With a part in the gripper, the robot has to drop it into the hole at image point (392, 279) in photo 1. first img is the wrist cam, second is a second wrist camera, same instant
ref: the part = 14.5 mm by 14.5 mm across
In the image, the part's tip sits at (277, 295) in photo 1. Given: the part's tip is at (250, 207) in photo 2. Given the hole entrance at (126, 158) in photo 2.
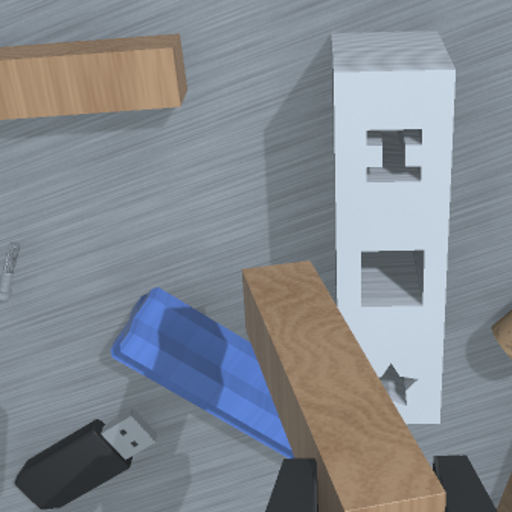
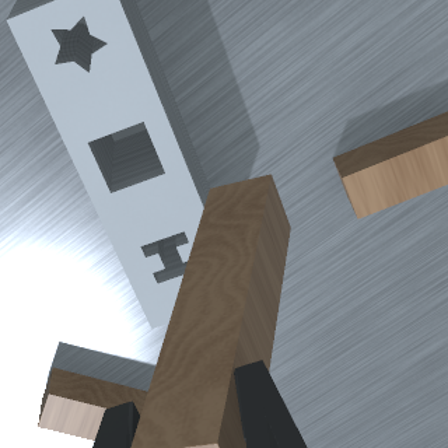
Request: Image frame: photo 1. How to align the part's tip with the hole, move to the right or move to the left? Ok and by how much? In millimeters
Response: 26 mm right

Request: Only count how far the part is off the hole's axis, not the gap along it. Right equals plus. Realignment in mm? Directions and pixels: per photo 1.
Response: 26 mm

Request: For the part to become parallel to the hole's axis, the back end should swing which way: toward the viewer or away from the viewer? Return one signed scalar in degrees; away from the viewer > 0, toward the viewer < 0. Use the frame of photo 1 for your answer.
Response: 1

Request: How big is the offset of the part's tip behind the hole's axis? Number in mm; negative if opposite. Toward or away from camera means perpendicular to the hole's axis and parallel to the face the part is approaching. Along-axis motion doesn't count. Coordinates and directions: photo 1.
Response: -11

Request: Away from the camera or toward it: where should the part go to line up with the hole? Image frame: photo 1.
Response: Away from it

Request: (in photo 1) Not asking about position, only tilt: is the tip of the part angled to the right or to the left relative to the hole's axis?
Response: Left

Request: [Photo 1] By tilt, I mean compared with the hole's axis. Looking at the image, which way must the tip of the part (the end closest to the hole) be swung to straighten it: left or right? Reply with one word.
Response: right

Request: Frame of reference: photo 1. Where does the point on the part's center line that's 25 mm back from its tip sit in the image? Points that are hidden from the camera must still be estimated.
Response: (304, 352)

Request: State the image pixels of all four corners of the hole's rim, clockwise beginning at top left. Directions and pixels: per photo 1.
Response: (360, 251), (424, 250), (422, 305), (360, 307)

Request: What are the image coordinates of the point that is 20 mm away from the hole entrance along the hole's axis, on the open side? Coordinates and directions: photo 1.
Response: (398, 319)

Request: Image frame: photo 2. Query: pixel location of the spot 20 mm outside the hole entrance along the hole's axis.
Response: (125, 191)

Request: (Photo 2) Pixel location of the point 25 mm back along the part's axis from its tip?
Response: (236, 272)

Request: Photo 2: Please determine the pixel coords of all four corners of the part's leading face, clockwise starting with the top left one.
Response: (209, 188), (271, 173), (291, 227), (230, 240)

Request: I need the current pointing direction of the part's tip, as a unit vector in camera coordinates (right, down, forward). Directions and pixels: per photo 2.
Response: [0.22, -0.55, 0.80]

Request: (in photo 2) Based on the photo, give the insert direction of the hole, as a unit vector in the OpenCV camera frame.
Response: [0.00, -0.47, 0.88]

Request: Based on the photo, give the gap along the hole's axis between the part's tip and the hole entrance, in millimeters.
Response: 28

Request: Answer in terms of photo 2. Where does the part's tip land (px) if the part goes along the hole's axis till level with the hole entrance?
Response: (238, 159)

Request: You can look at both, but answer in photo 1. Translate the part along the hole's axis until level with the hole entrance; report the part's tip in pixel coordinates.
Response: (281, 240)
